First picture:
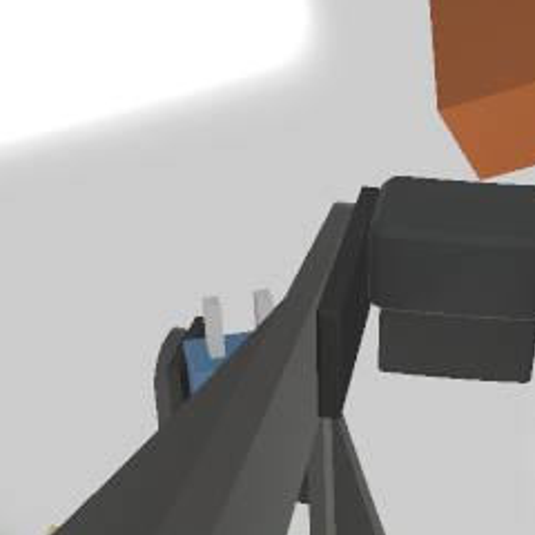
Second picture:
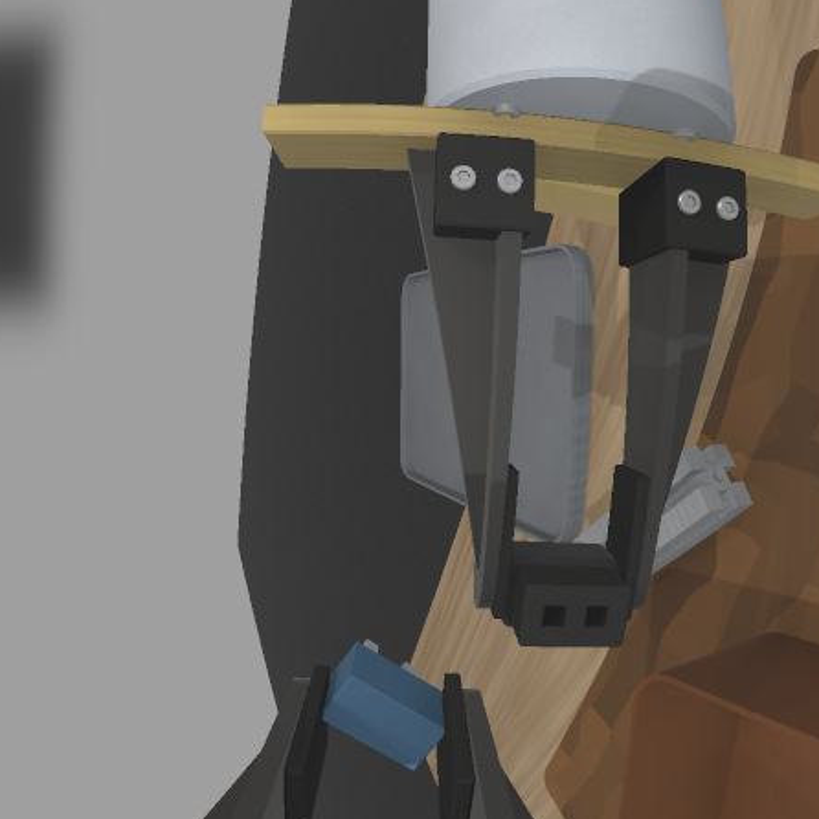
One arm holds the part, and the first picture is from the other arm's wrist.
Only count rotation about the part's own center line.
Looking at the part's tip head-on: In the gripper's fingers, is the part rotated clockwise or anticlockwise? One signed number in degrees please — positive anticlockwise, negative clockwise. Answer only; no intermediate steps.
30
